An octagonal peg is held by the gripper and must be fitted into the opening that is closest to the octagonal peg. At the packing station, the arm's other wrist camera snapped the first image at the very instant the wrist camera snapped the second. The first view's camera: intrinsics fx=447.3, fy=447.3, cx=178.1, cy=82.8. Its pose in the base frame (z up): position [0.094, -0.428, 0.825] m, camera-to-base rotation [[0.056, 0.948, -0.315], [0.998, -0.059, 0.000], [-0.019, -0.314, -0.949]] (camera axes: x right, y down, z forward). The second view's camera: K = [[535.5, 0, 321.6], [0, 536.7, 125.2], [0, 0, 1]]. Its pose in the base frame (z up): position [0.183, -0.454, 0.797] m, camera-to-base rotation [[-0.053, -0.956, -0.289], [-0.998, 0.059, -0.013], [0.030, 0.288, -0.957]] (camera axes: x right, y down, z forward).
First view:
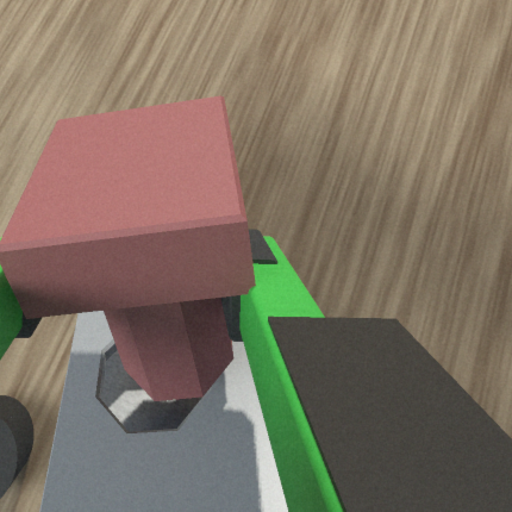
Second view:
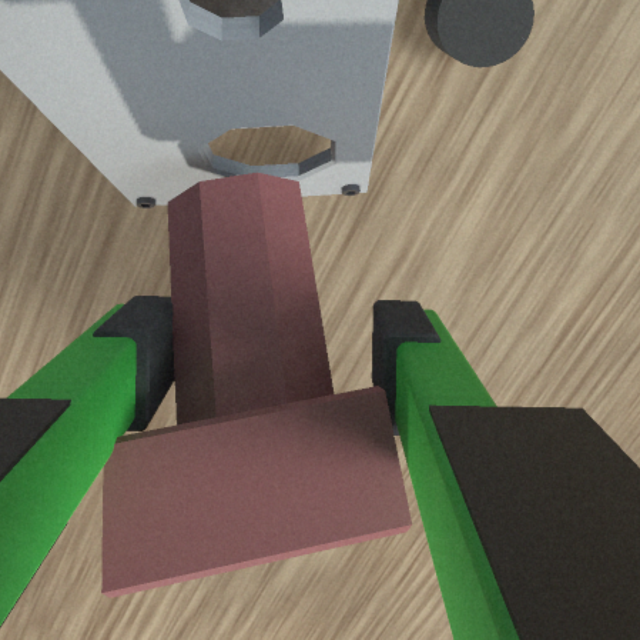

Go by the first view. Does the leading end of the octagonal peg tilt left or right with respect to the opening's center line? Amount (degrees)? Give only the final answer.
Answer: right, 6 degrees
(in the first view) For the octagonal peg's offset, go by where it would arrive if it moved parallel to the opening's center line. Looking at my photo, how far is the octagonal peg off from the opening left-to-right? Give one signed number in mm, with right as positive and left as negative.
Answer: +8.5 mm
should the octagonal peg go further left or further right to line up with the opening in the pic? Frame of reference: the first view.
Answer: further left
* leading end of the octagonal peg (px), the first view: [178, 342]
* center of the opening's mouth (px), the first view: [153, 369]
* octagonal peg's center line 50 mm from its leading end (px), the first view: [146, 219]
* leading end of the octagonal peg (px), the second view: [237, 201]
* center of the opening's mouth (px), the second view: [269, 157]
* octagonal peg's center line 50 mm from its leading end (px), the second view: [260, 420]
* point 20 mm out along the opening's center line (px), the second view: [270, 230]
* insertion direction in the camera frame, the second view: [-0.06, -0.88, 0.46]
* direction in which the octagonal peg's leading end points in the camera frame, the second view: [-0.17, -0.87, 0.46]
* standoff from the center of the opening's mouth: 11.5 mm
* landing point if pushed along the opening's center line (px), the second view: [238, 160]
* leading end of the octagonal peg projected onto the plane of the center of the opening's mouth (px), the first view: [180, 365]
